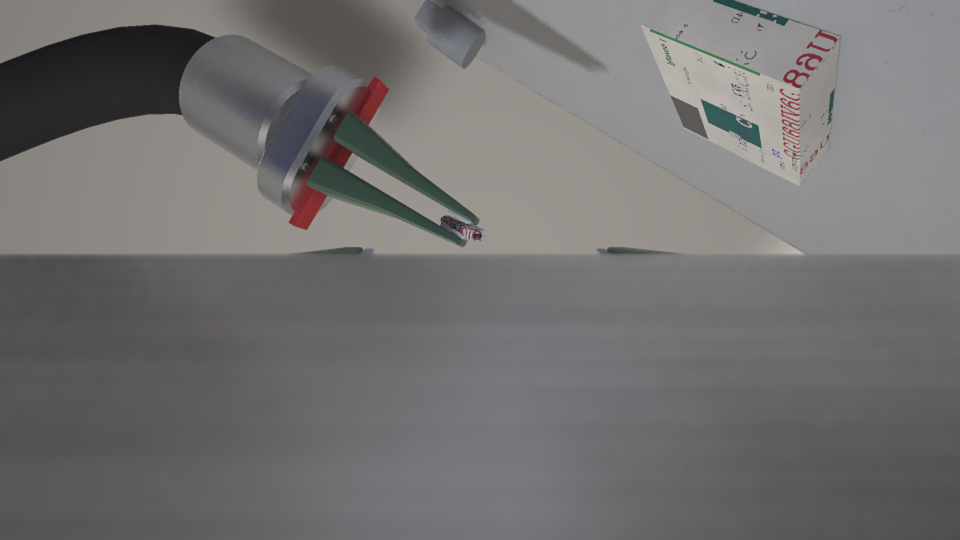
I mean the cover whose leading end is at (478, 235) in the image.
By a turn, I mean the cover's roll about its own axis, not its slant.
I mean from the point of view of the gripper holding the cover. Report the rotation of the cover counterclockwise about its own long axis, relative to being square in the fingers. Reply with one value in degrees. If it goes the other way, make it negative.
-27
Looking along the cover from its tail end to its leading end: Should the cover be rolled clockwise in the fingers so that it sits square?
No
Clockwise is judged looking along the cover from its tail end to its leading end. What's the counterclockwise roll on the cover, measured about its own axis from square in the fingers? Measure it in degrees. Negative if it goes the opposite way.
-27
